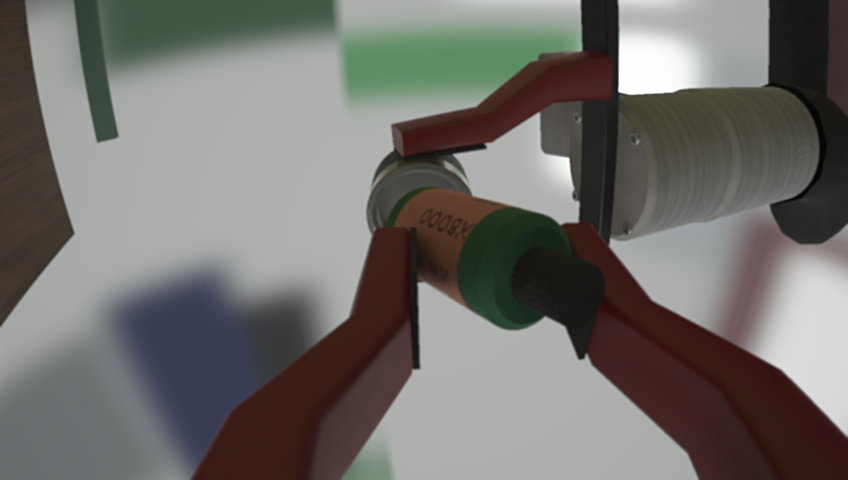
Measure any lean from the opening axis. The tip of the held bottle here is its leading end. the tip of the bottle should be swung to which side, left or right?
right
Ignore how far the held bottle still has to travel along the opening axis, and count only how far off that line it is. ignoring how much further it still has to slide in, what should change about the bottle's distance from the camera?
make it farther
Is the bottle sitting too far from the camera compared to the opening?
No
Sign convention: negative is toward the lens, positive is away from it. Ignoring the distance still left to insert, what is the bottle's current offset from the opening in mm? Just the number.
-7.2
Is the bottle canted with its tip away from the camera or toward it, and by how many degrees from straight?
Tip away from the camera, 11.6°
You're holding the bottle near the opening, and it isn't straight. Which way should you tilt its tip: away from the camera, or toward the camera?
toward
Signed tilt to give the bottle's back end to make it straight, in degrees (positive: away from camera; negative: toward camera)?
+11.6°
